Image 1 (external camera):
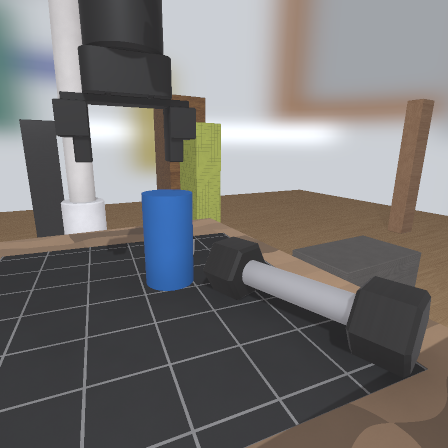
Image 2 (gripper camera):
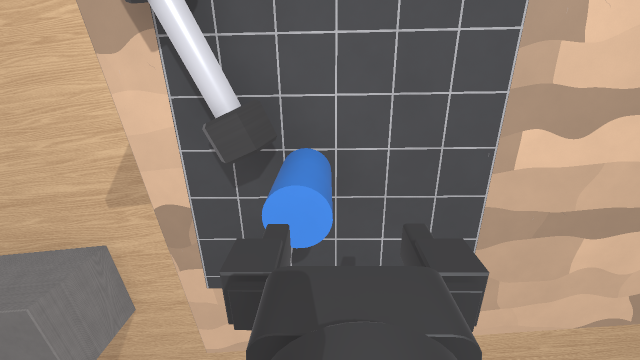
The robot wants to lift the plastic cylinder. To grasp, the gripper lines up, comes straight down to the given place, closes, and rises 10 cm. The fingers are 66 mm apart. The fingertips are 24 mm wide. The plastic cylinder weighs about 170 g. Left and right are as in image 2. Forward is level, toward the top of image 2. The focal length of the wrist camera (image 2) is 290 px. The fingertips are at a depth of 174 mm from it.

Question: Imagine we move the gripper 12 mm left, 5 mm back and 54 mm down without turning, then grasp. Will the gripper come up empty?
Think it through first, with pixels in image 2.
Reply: Open fingertips: (283, 206) and (368, 205)
Their height above the table: 71 mm
Way in: a finger hits the plastic cylinder at (269, 234).
Answer: Yes.

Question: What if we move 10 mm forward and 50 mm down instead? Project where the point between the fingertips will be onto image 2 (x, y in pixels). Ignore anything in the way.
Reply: (342, 191)

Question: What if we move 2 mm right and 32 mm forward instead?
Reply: (350, 191)

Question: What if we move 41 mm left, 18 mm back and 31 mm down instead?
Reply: (285, 235)

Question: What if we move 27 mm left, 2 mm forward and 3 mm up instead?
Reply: (300, 238)
